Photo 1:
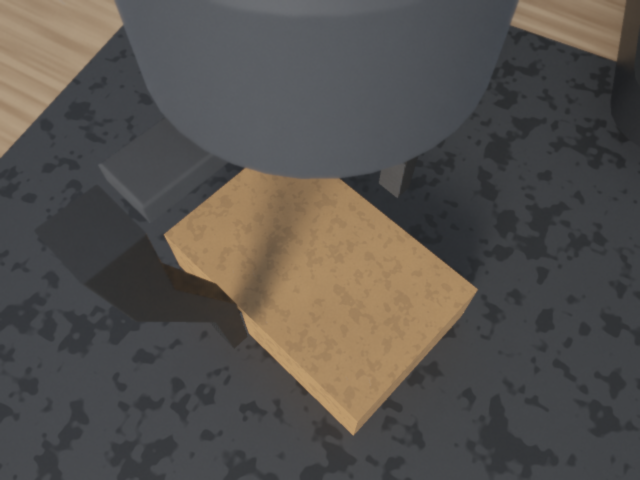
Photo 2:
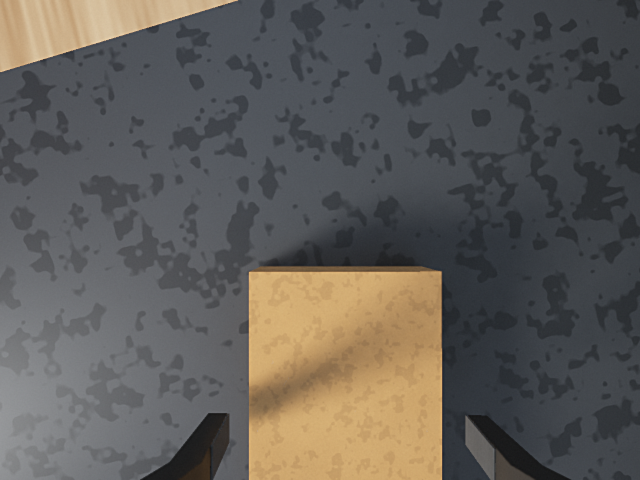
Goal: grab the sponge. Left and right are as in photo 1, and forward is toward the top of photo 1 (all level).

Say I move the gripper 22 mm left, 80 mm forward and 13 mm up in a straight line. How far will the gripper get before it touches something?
All the way
